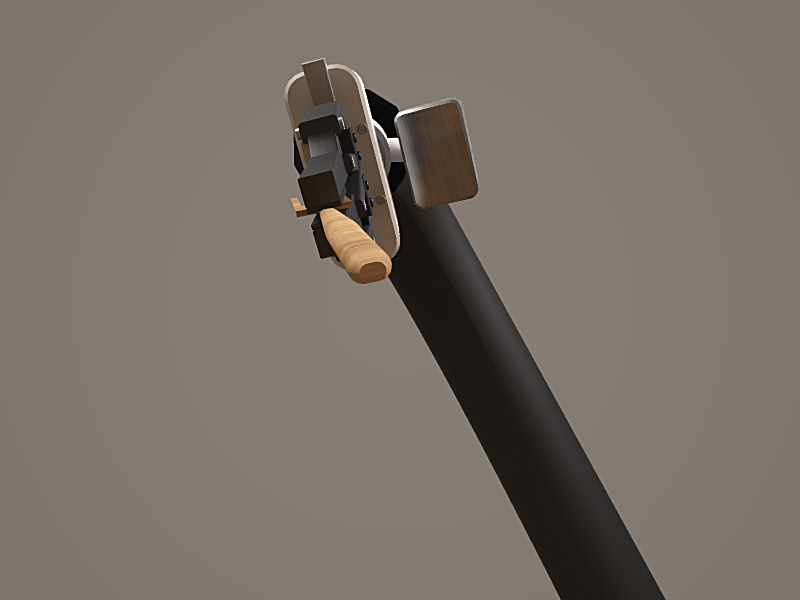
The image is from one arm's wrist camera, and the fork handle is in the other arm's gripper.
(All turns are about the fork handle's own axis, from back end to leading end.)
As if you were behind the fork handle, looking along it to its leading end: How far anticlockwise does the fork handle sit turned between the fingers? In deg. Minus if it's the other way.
+5
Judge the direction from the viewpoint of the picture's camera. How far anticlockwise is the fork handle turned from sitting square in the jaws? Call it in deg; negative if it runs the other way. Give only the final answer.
-5
